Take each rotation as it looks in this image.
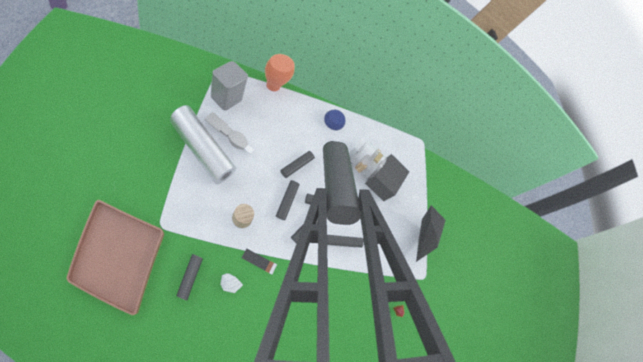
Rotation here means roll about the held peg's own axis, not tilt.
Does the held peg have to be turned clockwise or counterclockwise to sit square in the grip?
counterclockwise
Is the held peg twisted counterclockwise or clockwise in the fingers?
clockwise
